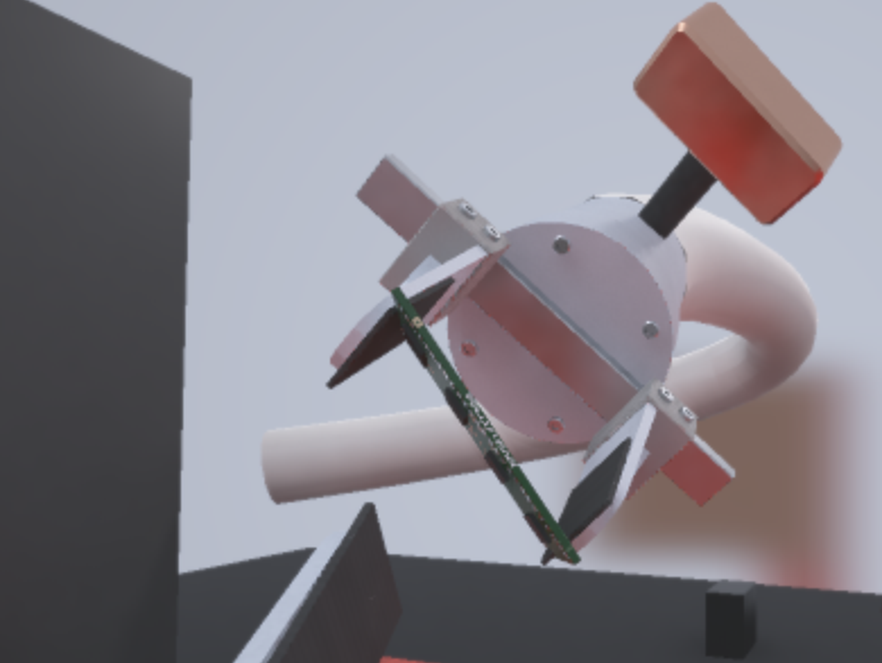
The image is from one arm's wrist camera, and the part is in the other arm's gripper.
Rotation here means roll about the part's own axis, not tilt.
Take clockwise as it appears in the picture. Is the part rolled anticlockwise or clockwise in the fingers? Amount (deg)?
16 degrees clockwise
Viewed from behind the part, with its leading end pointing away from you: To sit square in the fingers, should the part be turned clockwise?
yes
